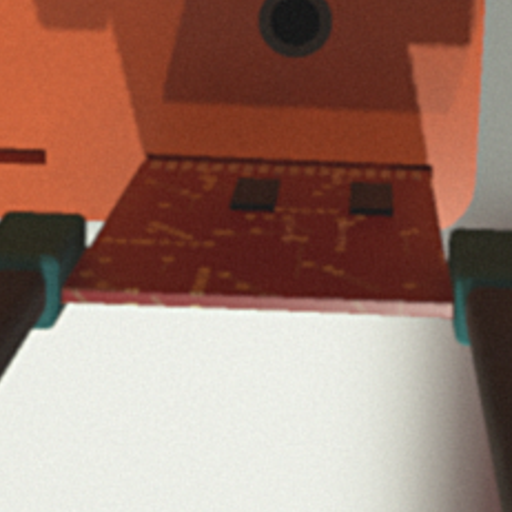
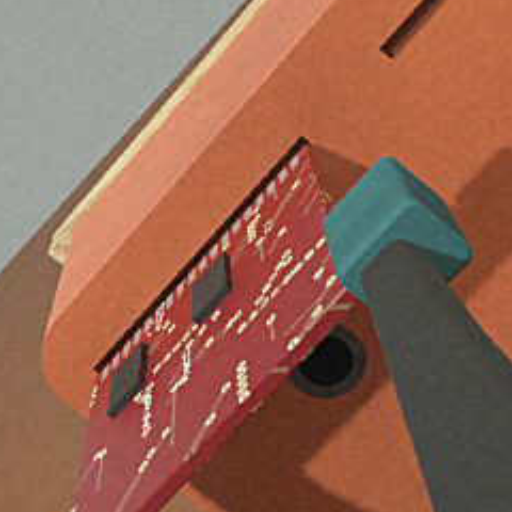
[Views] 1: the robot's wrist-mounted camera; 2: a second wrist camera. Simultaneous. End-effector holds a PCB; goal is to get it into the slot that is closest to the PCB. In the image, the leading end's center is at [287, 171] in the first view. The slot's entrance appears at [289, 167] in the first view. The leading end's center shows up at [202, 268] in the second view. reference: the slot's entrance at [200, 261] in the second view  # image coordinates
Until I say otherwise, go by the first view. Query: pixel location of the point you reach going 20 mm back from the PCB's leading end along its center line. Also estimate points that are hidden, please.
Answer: [277, 216]
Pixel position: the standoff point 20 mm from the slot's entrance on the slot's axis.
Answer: [280, 210]
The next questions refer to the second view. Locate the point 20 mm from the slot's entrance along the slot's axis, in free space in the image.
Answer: [202, 322]
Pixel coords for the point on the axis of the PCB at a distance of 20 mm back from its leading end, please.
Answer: [203, 330]
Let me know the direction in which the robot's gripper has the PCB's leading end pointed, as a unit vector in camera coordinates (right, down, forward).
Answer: [0.06, -0.28, 0.96]
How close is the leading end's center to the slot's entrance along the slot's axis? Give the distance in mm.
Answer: 2.7 mm
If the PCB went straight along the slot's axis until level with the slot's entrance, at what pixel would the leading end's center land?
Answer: [202, 260]
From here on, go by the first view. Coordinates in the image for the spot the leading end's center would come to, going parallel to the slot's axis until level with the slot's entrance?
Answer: [288, 166]
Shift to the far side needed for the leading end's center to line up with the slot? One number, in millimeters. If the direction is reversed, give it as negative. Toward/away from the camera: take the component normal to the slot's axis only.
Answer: 0.1
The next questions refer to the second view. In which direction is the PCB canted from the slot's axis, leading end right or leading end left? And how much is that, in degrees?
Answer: 0°
